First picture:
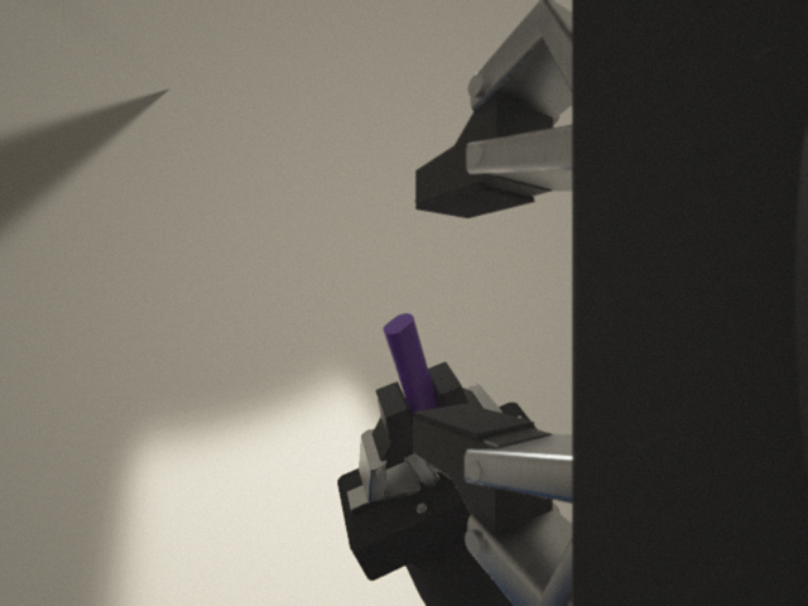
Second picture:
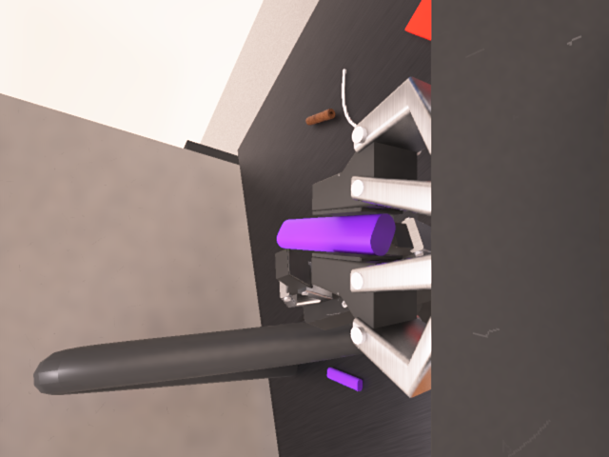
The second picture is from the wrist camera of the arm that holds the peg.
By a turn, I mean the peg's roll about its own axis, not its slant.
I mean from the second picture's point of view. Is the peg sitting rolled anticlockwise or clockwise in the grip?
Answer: clockwise
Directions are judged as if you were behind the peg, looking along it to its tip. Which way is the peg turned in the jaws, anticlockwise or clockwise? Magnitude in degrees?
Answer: clockwise, 27°
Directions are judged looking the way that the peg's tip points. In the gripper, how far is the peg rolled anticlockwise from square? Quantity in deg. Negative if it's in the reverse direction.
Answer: -27
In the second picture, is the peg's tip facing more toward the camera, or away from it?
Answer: away
